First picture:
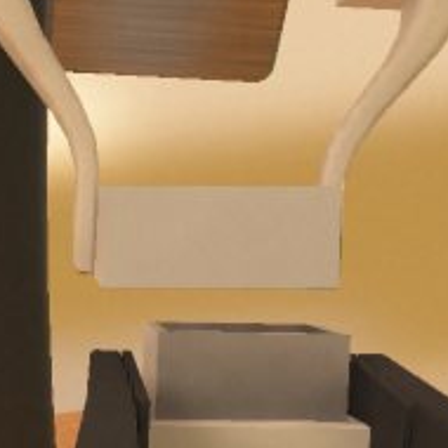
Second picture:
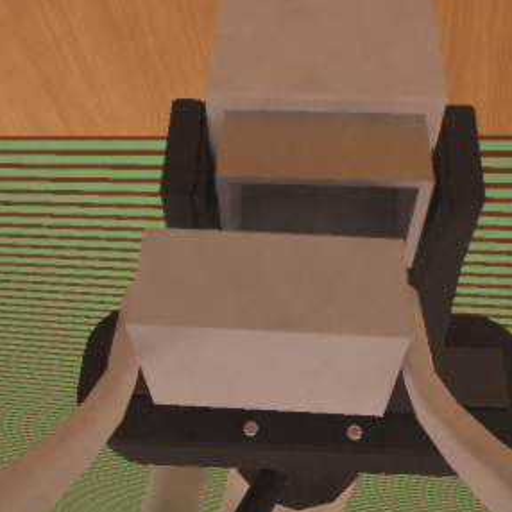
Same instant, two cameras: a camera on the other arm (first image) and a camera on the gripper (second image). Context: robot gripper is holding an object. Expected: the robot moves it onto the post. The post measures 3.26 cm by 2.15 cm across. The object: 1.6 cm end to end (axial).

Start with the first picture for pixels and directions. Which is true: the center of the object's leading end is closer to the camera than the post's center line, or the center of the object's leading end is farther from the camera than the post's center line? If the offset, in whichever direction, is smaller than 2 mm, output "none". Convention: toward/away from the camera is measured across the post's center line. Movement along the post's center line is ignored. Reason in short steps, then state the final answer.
The first picture: leading end at (206, 283), post at (241, 327)
The second picture: leading end at (273, 282), post at (321, 225)
Let g be the gap along the axis, d the offset away from the first picture's camera, and s the offset to the right in the first picture
s ≈ -6.3 mm
In the first picture it looks 7.4 mm out along the axis: 1.0 g + 0.08 d = 7.4
In the second picture it looks 9.1 mm out along the axis: 0.77 g - 0.62 d + 0.15 s = 9.1
Solving: g = 7.9 mm, d = -6.4 mm
Answer: Closer
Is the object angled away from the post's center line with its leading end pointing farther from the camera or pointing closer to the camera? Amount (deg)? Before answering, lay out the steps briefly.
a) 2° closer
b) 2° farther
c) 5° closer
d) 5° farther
If it were straight, the object would be seen about 88° from end-on
It's seen about 86° from end-on
Its rear end leans 88 - 86 = 2° closer to the camera, so its leading end points farther from the camera
Answer: b
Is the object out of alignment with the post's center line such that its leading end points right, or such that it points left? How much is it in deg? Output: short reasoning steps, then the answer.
Leading end at (206, 283)
10 mm back along its center line: (207, 225)
If it were straight, that would be at (208, 225)
The difference has a component of 0.5 px left
At about 5.89 px/mm, that's 0.5 / 5.89 = 0.1 mm
Its rear end leans asin(0.1 / 10) = 1° that way, so its leading end points right
Answer: Right, 1°
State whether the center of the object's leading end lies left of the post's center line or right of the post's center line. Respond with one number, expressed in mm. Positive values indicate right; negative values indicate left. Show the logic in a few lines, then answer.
Leading end at (206, 283), post at (241, 327)
Gap along the axis ≈ 8.0 mm
Pushed straight on, it lands at (204, 329)
Its miss has a component of 36.0 px left
Scale that way ≈ 5.75 px/mm
Offset = 36.0 / 5.75 = 6.3 mm
Answer: -6.3
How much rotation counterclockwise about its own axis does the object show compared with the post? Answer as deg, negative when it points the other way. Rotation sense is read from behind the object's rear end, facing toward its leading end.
-1
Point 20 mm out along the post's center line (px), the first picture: (245, 215)
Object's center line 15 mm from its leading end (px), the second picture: (268, 366)
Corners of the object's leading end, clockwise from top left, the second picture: (145, 225), (404, 238), (379, 328), (168, 317)
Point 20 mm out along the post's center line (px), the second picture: (320, 331)
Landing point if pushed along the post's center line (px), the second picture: (275, 243)
